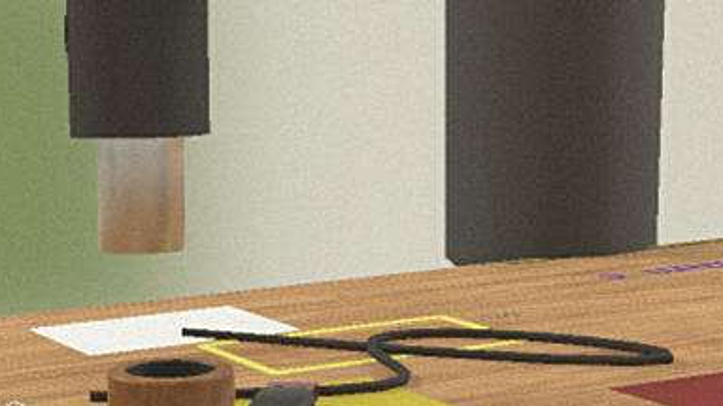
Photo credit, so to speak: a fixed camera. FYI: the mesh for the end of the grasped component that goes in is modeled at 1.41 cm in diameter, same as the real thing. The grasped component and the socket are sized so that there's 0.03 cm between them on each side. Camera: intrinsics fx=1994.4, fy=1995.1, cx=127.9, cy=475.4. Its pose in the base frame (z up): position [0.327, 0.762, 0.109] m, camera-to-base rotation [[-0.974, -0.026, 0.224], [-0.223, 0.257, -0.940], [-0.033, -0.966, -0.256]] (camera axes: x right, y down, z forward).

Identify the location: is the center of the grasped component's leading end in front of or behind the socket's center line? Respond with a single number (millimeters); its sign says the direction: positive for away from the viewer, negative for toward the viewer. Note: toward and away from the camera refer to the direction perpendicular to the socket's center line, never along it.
-0.5
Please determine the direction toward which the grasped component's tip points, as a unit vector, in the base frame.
[0.00, 0.04, -1.00]
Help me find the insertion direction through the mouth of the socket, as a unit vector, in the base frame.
[0.00, 0.00, -1.00]
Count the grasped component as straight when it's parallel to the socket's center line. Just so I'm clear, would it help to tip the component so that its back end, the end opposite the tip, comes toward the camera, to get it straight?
Yes
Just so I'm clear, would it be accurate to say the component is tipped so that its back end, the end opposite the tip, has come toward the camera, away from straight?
No
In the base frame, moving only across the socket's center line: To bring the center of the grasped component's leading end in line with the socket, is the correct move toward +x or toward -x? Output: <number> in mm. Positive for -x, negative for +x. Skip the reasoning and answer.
3.8
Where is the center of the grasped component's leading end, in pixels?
(142, 249)
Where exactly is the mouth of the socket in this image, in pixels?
(170, 368)
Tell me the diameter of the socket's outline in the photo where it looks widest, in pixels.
88 px
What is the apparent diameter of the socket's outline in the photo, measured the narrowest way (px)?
18 px
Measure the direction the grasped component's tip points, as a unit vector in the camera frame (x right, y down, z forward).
[0.02, 0.98, 0.22]
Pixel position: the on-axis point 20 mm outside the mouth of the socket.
(167, 248)
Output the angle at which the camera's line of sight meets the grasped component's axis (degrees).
84°
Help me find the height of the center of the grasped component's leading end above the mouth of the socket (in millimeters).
19.9 mm
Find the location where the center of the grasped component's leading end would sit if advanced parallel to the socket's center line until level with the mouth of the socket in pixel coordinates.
(146, 370)
